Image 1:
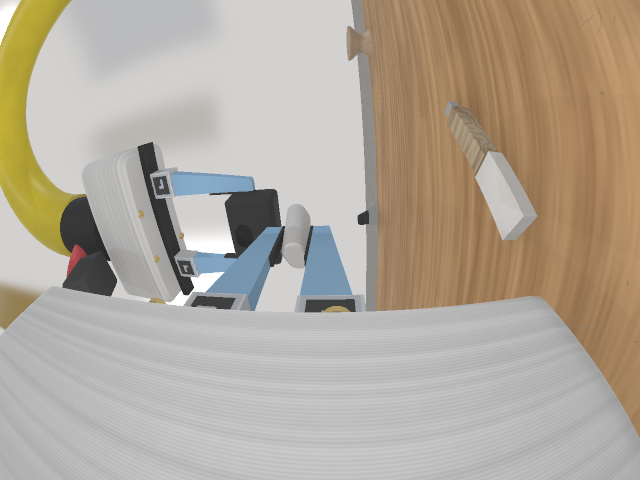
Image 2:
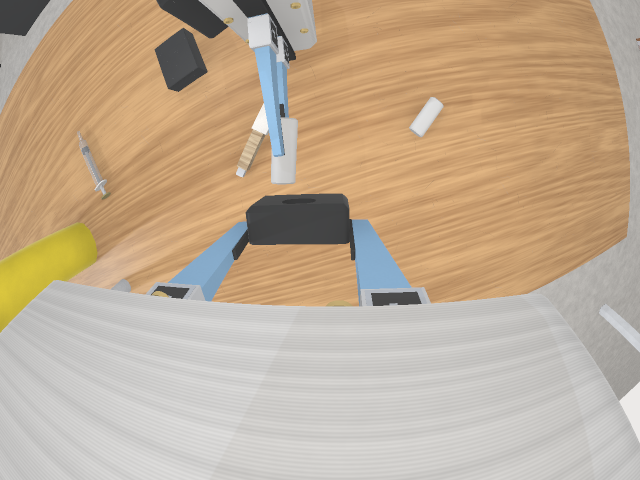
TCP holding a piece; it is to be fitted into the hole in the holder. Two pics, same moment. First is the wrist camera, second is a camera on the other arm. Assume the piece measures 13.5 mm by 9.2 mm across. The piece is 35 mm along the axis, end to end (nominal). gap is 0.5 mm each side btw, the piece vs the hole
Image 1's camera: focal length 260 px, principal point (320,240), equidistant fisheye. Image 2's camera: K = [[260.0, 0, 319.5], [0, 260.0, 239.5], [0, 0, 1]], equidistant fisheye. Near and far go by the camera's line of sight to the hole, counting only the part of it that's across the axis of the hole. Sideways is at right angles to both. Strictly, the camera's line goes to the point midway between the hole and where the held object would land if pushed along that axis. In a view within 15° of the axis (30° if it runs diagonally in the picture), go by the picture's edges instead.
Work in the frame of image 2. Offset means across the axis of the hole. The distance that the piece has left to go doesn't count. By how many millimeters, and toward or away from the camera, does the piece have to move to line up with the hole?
34.3 mm toward the camera.
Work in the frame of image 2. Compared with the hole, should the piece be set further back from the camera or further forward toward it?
Further forward
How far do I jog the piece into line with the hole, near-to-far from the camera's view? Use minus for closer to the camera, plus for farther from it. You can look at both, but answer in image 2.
-34.3 mm
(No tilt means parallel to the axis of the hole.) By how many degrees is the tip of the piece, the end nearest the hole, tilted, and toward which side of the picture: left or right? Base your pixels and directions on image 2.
5° to the left
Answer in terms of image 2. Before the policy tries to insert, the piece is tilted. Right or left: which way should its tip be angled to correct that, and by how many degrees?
Right, 5 degrees
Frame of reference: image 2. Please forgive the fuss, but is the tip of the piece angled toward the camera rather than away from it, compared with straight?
Yes
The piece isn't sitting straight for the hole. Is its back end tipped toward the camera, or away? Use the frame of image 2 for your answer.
Away
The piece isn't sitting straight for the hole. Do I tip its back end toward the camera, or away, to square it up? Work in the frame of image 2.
Toward
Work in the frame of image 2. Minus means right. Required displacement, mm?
-6.9 mm
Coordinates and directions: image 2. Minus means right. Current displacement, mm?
6.9 mm
